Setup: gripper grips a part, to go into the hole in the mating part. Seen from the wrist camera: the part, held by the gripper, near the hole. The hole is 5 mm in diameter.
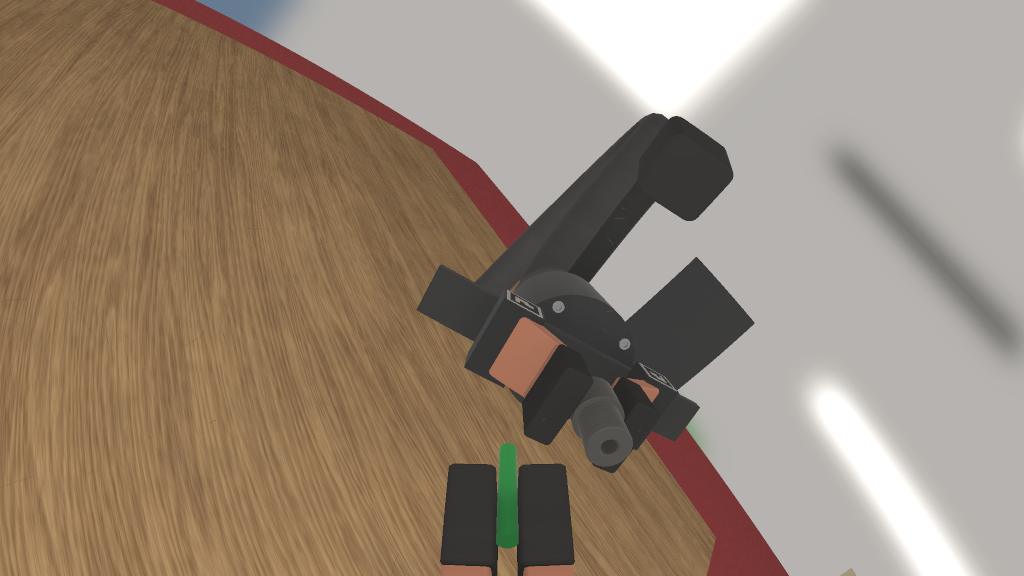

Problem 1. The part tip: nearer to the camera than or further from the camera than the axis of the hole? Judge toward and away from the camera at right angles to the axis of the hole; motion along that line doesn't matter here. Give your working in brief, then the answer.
Tip at (507, 449), hole at (609, 447)
Gap along the axis ≈ 3.1 mm
Pushed straight in, it lands at (507, 443)
Its miss has a component of 25.1 px nearer to the camera
Scale that way ≈ 2.99 px/mm
Offset = 25.1 / 2.99 = 8.4 mm
Final answer: Nearer
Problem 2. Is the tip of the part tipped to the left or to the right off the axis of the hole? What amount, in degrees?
Right, 1°
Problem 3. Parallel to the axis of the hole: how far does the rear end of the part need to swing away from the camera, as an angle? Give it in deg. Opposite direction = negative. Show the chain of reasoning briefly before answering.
If it were straight, the part would be seen about 34° from end-on
It's seen about 38° from end-on
Its rear end leans 38 - 34 = 4° further from the camera, so its tip points nearer to the camera
Final answer: -4
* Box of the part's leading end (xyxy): [499, 443, 516, 456]
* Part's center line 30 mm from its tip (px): (507, 537)
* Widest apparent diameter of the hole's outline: 18 px
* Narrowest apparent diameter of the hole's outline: 14 px
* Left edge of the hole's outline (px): (600, 450)
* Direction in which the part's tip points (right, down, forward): [0.00, -0.27, 0.96]
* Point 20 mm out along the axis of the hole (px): (627, 493)
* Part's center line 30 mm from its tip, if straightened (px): (507, 530)
